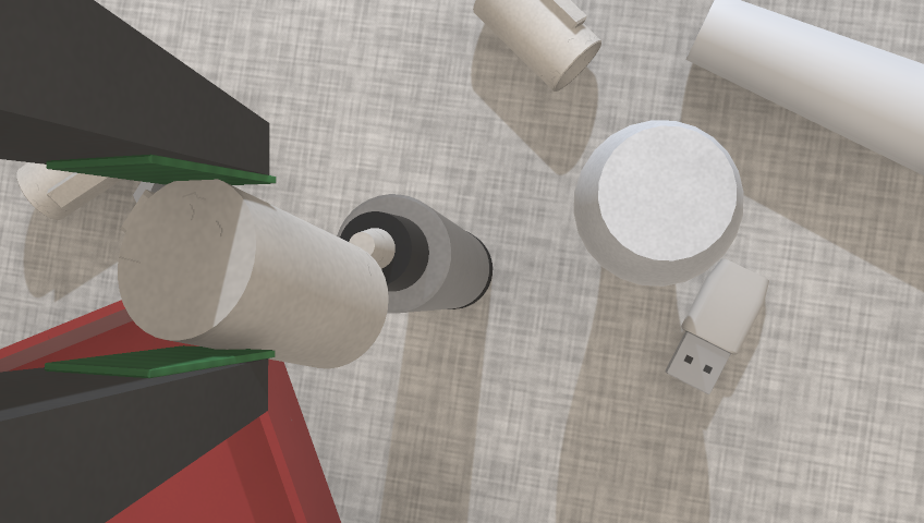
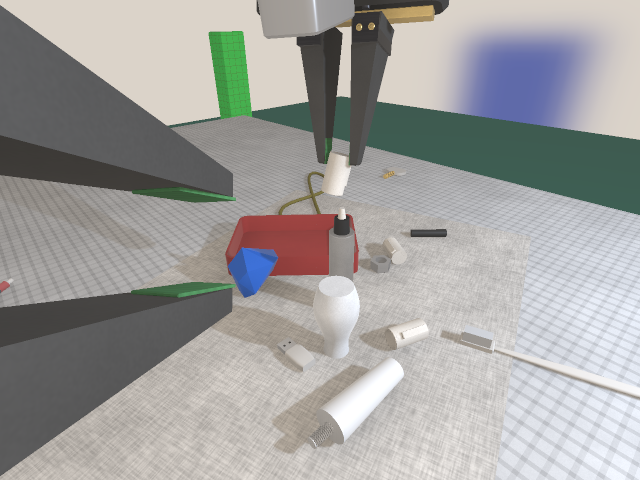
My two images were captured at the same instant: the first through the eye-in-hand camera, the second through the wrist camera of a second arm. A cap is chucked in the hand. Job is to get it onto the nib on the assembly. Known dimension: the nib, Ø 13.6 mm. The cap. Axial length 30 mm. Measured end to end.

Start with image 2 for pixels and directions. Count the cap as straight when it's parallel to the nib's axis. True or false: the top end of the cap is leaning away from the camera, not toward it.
True
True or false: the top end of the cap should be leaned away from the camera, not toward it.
False
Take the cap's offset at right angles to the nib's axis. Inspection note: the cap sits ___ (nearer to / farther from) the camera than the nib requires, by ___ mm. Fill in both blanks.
Farther from, 4 mm
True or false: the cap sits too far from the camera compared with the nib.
True
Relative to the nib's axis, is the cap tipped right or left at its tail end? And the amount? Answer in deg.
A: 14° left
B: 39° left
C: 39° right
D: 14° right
D
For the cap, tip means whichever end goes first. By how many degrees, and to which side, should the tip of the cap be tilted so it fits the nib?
14° to the right
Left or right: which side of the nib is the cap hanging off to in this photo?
left
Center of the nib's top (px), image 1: (361, 245)
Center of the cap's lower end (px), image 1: (331, 304)
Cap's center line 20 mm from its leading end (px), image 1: (244, 276)
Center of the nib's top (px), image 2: (341, 207)
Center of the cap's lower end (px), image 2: (331, 192)
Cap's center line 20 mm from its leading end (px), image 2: (337, 167)
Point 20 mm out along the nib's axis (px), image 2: (342, 184)
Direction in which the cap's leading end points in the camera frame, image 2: [-0.23, 0.92, 0.33]
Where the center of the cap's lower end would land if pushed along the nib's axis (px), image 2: (331, 205)
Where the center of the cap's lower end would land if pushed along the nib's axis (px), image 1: (353, 304)
